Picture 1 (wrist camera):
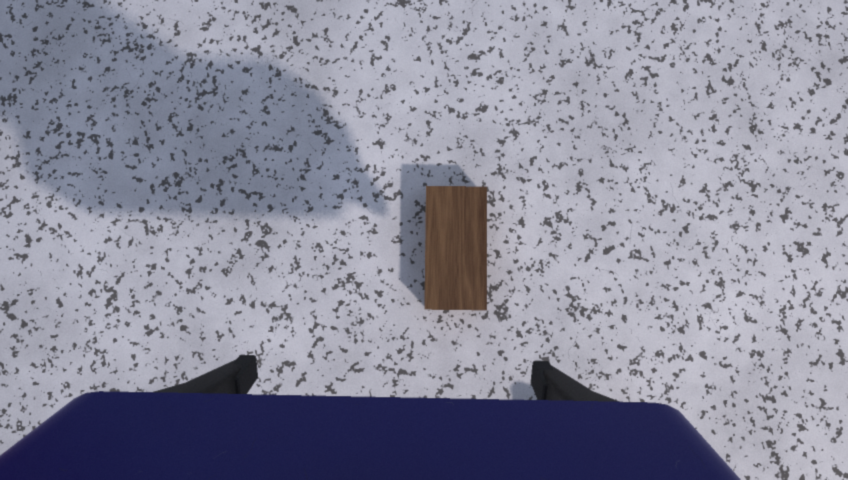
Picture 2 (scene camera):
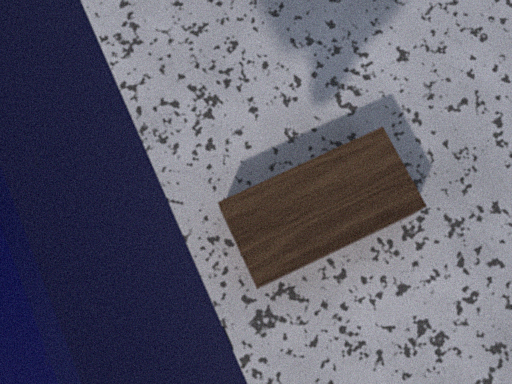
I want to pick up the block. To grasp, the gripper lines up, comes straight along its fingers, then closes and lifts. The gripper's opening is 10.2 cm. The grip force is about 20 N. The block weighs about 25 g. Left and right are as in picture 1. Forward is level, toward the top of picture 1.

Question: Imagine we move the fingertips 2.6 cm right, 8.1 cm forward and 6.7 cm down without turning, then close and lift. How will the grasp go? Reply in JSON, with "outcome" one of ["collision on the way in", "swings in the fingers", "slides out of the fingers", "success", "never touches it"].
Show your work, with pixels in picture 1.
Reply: Open fingertips: [359, 189] and [543, 192]
Their height above the table: 1.7 cm
Way in: clear.
The fingers overlap it by 0.3 cm from their tips.
Width at the pads: 3.2 cm
Once gripped, the pads press on it head-on.
Weight: about 25 g
Center of mass: [454, 248]
The pads can hold that.
Answer: {"outcome": "success"}
